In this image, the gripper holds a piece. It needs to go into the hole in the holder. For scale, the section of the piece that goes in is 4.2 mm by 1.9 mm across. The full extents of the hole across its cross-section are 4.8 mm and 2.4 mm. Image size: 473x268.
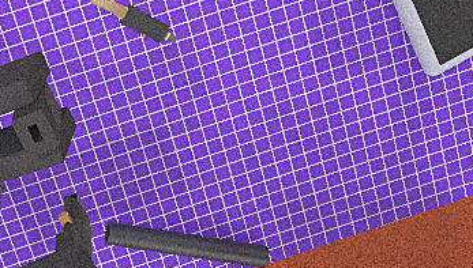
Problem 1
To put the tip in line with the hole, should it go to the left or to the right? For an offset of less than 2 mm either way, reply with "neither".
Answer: Left

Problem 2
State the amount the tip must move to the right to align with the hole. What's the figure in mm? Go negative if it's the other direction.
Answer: -10.9
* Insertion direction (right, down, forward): [0.00, -0.28, 0.96]
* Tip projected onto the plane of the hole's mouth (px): (77, 155)
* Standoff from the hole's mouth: 23.4 mm

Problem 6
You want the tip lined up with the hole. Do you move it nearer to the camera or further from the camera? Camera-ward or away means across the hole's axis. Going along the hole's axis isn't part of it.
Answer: Nearer

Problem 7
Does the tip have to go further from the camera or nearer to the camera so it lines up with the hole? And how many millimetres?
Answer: 5.1 mm nearer
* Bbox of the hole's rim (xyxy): [27, 123, 43, 143]
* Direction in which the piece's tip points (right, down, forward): [0.00, -0.28, 0.96]
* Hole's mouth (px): (35, 133)
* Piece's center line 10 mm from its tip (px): (77, 223)

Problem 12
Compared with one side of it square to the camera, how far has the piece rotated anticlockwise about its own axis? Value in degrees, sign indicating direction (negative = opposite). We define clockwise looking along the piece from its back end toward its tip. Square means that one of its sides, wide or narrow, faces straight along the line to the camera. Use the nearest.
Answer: 26

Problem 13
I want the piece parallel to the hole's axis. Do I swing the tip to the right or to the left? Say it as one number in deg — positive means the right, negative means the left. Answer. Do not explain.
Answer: 0
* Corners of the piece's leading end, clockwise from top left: (70, 195), (77, 192), (84, 205), (77, 207)
